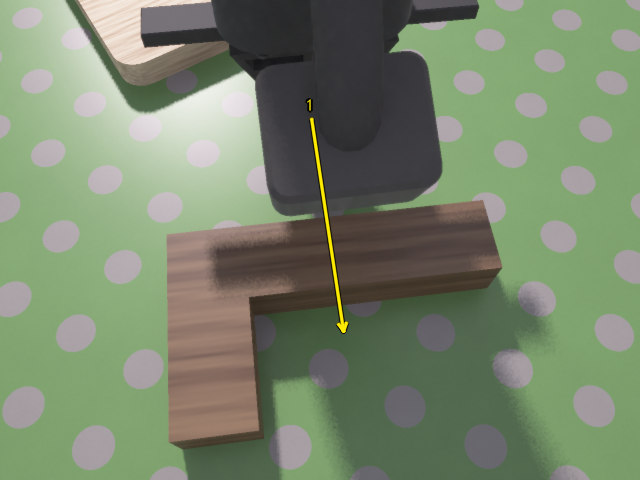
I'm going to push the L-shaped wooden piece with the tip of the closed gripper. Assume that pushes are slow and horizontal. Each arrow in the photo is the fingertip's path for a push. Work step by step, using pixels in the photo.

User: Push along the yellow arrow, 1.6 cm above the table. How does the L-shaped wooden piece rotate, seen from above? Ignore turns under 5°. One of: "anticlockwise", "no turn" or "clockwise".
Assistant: Center of mass: (302, 290)
Path: (311, 119) to (343, 331)
Looking along the push, its line passes 1.3 cm left of the center of mass.
Pushing on the left turns it clockwise.
Answer: clockwise
